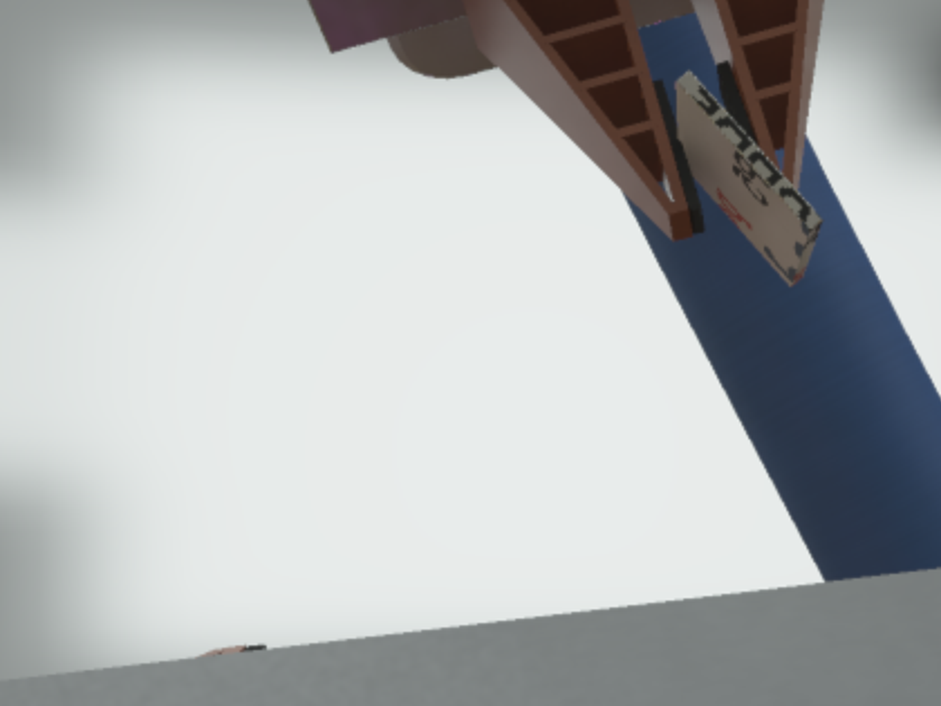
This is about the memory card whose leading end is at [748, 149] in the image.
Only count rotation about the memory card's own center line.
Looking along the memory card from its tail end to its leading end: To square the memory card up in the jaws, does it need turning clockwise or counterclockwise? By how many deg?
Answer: Counterclockwise, 26°
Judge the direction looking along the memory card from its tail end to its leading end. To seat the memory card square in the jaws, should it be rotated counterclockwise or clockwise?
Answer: Counterclockwise
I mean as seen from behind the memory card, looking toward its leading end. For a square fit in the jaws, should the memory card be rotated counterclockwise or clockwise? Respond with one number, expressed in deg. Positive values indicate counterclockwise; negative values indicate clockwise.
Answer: +26
